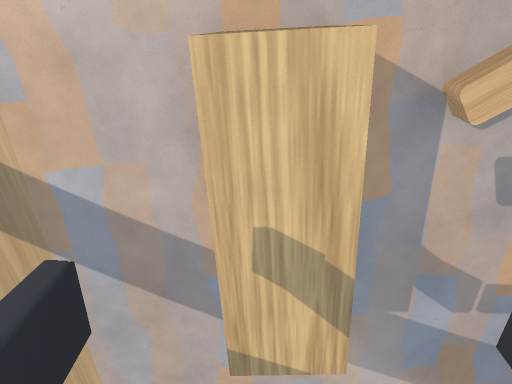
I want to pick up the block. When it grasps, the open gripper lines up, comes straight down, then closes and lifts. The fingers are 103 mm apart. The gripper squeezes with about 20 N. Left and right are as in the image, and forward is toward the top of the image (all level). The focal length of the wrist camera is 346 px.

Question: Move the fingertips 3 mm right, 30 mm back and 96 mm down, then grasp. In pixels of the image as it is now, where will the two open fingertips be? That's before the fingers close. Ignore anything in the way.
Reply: (186, 213) and (380, 220)

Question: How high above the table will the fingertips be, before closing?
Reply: 58 mm

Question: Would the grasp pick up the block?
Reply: Yes

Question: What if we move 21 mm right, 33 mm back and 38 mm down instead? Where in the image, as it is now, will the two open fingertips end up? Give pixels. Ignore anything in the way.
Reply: (203, 296) and (474, 305)

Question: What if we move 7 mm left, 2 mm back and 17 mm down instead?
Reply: (89, 262) and (447, 274)

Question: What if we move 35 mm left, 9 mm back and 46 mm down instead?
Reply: (55, 228) and (328, 237)
